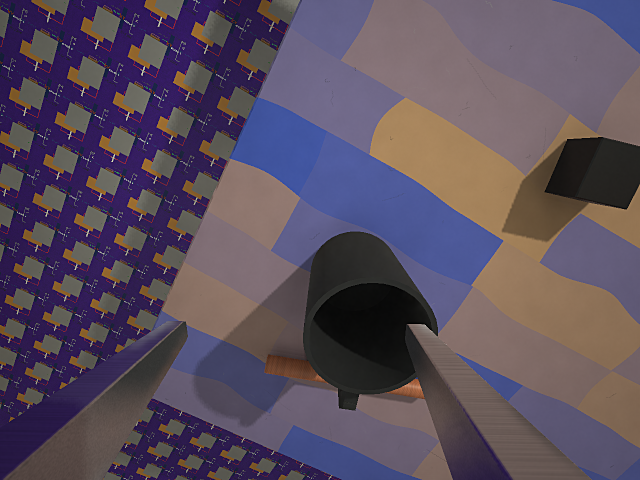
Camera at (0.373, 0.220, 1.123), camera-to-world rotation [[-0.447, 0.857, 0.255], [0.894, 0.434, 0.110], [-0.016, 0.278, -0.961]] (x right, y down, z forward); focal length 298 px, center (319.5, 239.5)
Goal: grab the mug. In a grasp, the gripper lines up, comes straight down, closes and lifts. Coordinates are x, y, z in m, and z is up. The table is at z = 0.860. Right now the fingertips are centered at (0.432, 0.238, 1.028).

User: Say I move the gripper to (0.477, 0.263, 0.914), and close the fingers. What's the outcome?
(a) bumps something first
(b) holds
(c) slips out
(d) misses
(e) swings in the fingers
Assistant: b
